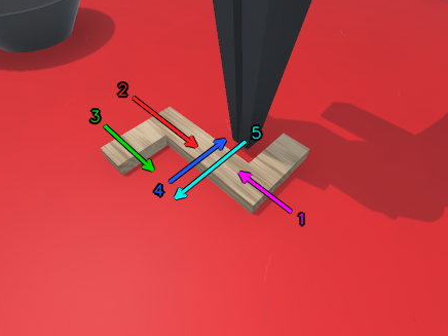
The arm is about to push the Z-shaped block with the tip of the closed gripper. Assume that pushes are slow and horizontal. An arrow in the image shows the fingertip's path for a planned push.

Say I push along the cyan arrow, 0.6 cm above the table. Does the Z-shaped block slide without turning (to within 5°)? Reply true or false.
false
